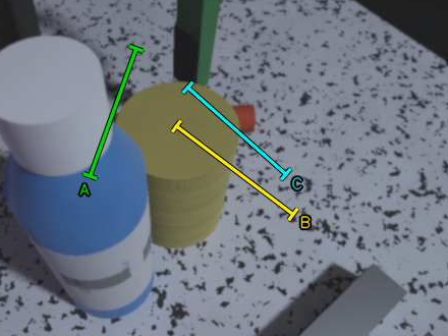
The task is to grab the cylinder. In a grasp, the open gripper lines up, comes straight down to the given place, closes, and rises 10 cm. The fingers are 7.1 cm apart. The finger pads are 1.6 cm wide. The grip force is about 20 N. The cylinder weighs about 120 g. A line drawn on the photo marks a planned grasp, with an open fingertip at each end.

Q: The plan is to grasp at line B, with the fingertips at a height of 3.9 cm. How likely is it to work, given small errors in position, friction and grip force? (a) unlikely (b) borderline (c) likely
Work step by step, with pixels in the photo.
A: Open fingertips: (176, 126) and (293, 214)
Way in: a finger hits the cylinder at (182, 82).
Answer: a
